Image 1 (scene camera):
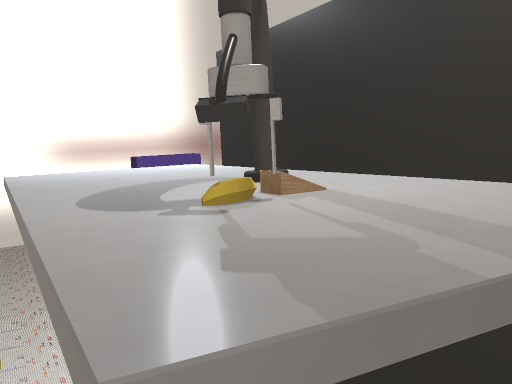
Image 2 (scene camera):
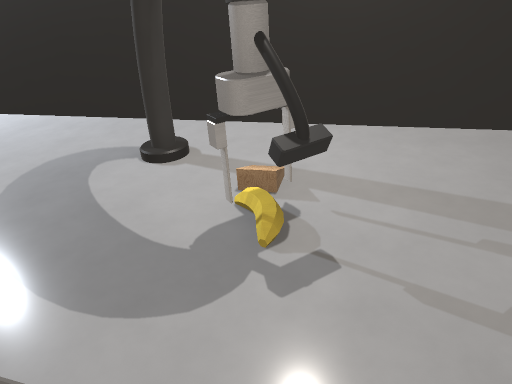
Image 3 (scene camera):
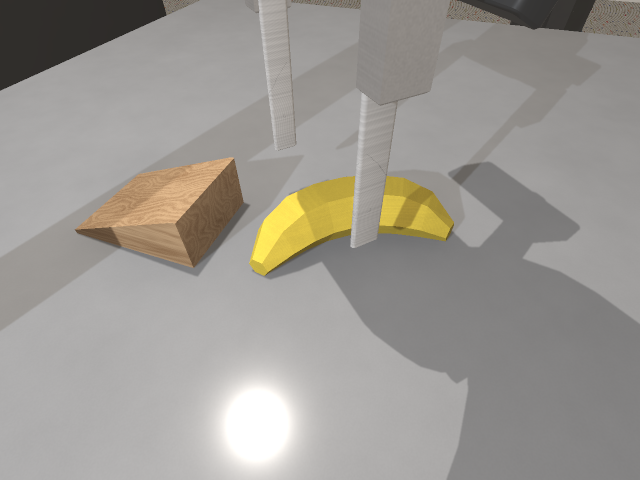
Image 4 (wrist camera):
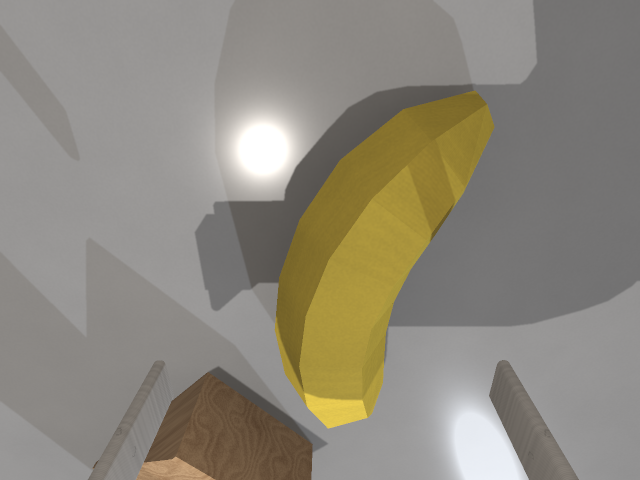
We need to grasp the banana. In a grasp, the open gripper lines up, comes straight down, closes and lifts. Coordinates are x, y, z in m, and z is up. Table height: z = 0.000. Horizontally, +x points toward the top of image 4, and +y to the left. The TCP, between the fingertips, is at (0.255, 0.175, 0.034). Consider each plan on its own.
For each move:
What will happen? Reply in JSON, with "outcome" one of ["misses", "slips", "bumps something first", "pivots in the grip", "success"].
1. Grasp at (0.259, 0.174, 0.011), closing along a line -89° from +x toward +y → {"outcome": "success"}
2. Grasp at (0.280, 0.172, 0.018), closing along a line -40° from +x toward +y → {"outcome": "bumps something first"}
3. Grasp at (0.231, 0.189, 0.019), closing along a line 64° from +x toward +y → {"outcome": "slips"}
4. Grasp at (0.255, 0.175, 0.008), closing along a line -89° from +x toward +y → {"outcome": "success"}
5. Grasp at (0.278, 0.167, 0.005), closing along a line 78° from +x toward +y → {"outcome": "success"}
